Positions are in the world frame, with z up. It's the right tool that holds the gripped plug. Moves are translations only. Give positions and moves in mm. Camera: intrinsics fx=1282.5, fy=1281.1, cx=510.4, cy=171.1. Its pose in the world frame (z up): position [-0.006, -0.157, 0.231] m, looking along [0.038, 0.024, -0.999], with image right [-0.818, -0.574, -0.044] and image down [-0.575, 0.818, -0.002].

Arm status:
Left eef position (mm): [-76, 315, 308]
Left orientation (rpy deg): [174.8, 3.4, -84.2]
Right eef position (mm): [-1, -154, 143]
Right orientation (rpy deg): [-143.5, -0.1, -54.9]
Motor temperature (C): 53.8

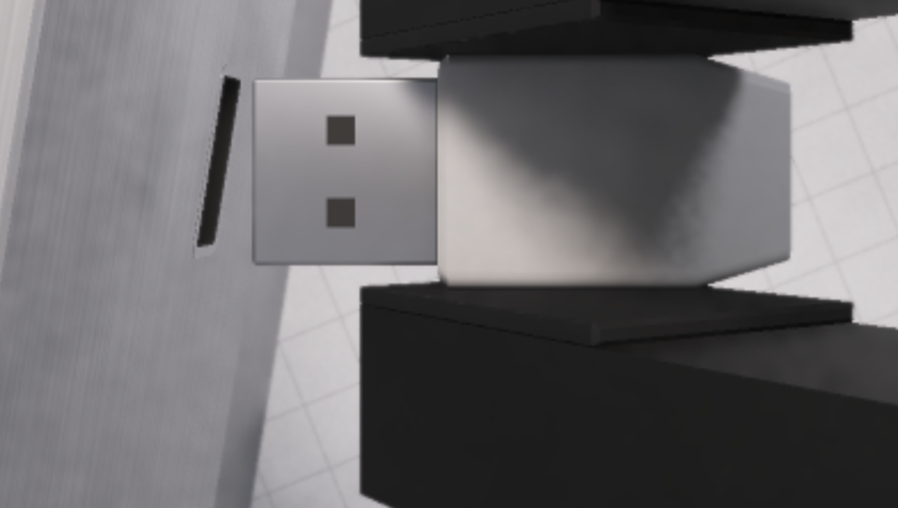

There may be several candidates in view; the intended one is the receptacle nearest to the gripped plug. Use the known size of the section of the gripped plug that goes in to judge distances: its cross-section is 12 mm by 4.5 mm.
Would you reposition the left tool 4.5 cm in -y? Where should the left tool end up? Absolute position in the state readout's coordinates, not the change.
[-76, 270, 308]

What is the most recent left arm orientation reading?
[174.8, 3.4, -84.2]

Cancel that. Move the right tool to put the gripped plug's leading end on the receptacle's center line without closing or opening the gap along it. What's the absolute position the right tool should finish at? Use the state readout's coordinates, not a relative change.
[-1, -154, 135]
